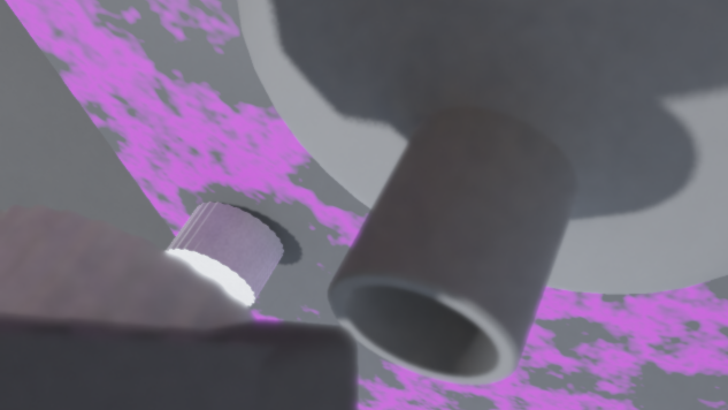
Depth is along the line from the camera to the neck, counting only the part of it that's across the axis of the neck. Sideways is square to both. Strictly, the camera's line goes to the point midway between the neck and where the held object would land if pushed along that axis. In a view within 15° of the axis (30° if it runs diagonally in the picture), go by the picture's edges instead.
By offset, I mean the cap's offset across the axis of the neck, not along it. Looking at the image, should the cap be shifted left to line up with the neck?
No
